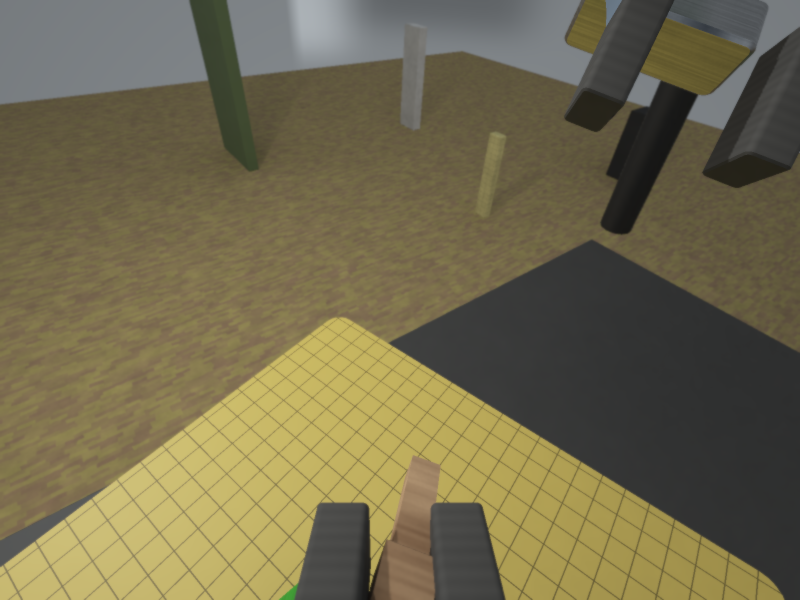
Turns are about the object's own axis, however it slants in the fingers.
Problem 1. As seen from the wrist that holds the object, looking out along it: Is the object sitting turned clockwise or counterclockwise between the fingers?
clockwise
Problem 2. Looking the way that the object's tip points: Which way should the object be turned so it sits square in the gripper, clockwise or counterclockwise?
counterclockwise
